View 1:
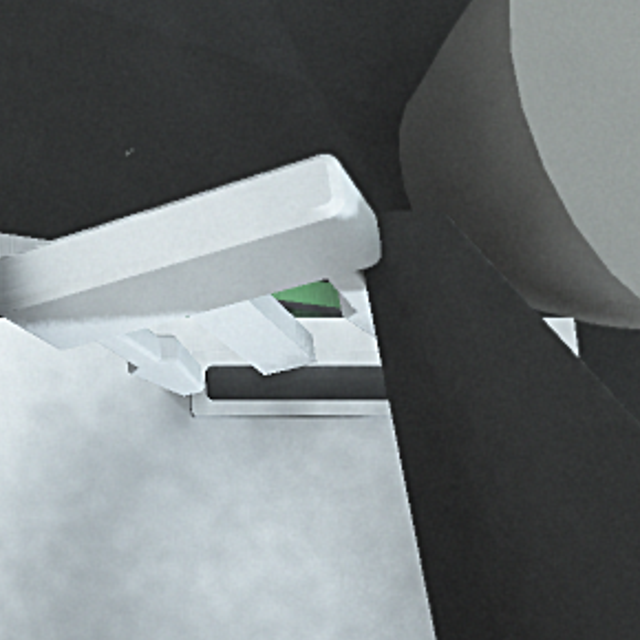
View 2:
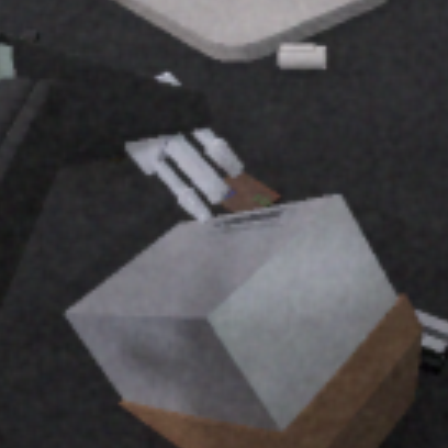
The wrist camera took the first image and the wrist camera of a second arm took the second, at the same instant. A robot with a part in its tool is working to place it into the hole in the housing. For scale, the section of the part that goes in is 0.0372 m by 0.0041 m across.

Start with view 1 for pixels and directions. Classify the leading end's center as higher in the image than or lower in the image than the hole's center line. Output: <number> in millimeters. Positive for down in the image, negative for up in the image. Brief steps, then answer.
Leading end at (289, 355), hole at (338, 382)
Gap along the axis ≈ 8.9 mm
Pushed straight in, it lands at (280, 372)
Its miss has a component of 10.8 px up in the image
Scale that way ≈ 6.75 px/mm
Offset = 10.8 / 6.75 = 1.6 mm
=> -1.6

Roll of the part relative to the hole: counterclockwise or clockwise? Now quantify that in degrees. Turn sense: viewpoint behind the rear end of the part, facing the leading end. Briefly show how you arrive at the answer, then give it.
Across its leading end, its midline runs from (179, 383) to (410, 326)
Matched to the hole, that would run from (178, 371) to (411, 338)
So it's rolled about 6° counterclockwise
=> Counterclockwise, 6°

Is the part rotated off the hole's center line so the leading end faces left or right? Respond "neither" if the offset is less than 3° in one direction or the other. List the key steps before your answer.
Leading end at (289, 355)
30 mm back along its center line: (200, 278)
If it were straight, that would be at (328, 285)
The difference has a component of 123.6 px left
At about 8.9 px/mm, that's 123.6 / 8.9 = 13.9 mm
Its rear end leans asin(13.9 / 30) = 28° that way, so its leading end points right
=> Right

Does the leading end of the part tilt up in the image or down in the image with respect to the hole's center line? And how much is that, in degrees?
Down, 4°

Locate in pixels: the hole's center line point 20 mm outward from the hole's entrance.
(367, 345)

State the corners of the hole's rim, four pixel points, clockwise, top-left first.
(205, 365), (469, 365), (473, 400), (206, 400)

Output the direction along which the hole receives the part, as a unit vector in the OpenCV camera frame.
[0.00, 0.31, 0.95]

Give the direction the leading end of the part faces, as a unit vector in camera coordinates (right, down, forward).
[0.46, 0.34, 0.82]

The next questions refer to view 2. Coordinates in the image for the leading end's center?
(222, 197)

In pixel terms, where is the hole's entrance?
(246, 218)

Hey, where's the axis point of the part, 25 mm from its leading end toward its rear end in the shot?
(176, 146)

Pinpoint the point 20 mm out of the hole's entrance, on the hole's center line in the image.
(217, 168)

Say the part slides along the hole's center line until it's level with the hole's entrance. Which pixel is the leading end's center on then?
(235, 218)

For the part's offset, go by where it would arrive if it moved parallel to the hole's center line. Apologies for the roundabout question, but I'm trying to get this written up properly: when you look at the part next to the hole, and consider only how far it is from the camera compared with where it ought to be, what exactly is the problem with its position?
It's too far from the camera

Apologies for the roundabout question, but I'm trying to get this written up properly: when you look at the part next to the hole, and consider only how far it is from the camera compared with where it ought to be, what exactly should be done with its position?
Move it closer to the camera

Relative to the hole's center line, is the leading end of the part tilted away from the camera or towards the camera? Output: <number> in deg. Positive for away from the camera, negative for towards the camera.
-25
